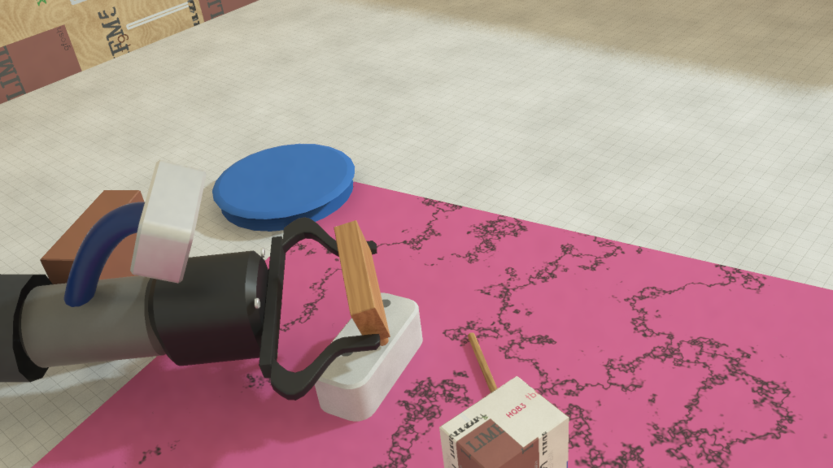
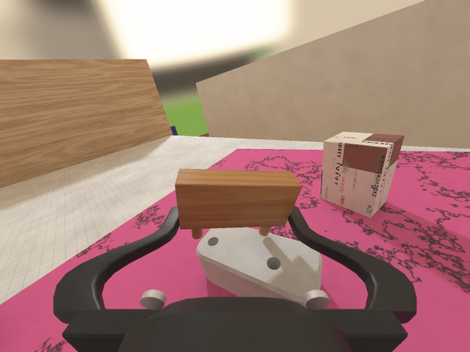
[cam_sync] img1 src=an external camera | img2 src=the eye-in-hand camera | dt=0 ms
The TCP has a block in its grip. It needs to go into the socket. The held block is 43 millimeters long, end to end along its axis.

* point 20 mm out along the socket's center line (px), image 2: x=233, y=226
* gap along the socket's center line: 8 mm

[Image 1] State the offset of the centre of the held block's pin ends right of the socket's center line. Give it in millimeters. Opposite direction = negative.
7

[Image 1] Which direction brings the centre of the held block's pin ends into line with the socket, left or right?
left
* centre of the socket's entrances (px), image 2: x=240, y=251

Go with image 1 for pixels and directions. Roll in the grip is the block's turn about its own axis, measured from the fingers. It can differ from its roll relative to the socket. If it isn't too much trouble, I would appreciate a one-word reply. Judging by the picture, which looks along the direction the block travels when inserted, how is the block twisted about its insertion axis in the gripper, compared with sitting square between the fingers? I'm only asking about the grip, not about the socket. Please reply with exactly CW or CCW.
CCW

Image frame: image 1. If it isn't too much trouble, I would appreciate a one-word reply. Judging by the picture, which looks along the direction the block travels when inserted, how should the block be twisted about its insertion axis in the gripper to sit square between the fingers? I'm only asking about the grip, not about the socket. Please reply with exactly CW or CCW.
CW
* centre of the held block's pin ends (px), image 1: x=376, y=309
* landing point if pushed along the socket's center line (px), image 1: x=378, y=320
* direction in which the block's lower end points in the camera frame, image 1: [0.23, 0.59, 0.78]
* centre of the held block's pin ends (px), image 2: x=231, y=233
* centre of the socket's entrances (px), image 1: x=366, y=326

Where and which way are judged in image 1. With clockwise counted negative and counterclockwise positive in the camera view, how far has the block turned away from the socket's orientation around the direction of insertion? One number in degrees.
+36°

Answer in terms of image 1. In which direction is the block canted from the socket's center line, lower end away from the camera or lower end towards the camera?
away

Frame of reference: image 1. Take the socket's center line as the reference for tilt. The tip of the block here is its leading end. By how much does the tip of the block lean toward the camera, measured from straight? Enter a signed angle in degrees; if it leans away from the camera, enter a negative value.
-16°
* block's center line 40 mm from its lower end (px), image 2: x=240, y=182

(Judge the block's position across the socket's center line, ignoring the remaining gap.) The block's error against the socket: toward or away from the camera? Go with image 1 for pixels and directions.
Away

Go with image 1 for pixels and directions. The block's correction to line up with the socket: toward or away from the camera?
Toward
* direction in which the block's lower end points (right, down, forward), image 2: [-0.11, 0.82, 0.57]

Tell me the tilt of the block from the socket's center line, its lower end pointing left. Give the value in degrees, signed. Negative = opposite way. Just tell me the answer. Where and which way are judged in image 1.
-10

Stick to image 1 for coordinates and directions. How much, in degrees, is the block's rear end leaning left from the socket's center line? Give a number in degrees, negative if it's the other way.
10
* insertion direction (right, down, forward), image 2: [0.18, 0.88, 0.44]
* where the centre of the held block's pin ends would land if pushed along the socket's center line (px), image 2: x=233, y=242
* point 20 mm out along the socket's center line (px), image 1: x=361, y=298

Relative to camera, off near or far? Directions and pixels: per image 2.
Far

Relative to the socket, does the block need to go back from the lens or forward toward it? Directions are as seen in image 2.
Forward toward the lens, 7 mm.
